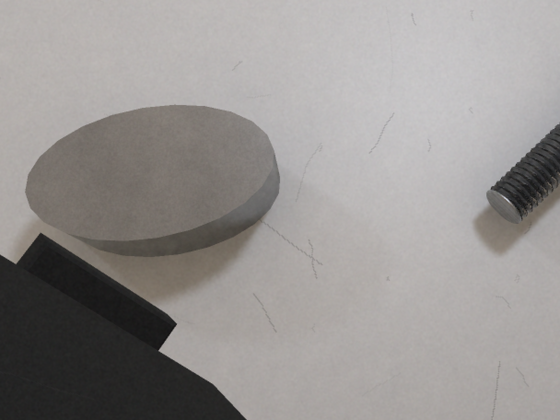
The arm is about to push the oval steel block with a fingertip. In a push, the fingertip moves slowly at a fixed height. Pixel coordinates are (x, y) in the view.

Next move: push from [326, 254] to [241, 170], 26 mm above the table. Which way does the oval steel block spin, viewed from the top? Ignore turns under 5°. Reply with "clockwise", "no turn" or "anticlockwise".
anticlockwise
